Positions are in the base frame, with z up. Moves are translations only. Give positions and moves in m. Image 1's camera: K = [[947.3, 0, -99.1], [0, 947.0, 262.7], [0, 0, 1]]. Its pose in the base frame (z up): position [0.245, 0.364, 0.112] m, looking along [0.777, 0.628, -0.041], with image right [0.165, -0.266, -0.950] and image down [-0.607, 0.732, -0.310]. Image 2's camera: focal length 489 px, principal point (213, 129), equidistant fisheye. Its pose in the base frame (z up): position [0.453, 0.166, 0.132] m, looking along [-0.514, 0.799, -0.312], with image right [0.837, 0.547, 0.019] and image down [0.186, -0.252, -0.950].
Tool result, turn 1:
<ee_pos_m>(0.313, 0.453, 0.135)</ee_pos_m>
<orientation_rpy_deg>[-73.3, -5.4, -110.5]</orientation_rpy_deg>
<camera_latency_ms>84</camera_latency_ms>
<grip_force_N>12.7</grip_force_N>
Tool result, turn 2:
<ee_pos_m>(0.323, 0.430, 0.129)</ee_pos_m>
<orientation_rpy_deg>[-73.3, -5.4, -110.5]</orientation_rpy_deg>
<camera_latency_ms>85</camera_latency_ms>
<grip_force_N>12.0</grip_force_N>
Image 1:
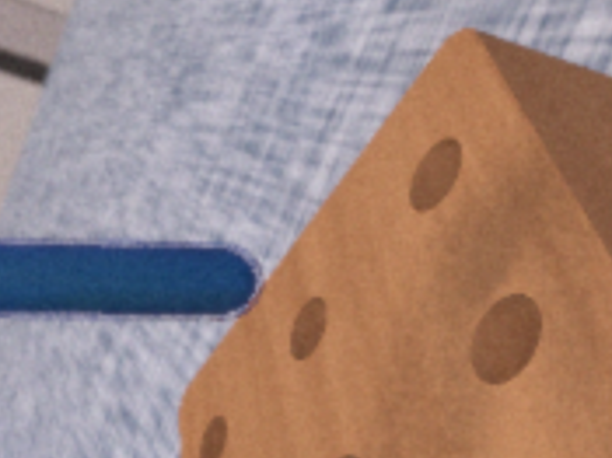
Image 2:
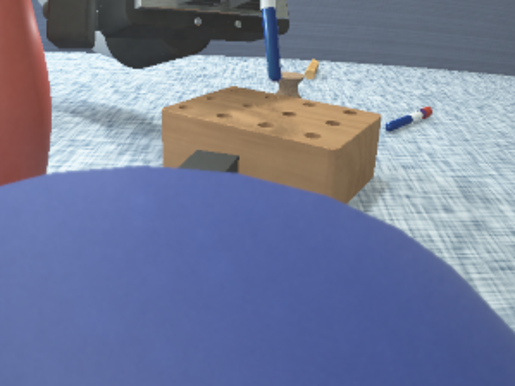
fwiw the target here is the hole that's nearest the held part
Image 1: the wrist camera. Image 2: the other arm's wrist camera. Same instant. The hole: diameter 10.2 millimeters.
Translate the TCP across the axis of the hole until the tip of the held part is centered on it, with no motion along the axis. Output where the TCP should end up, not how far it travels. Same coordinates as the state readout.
(0.321, 0.426, 0.129)
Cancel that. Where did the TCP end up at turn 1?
(0.313, 0.453, 0.135)
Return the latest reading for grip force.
12.0 N
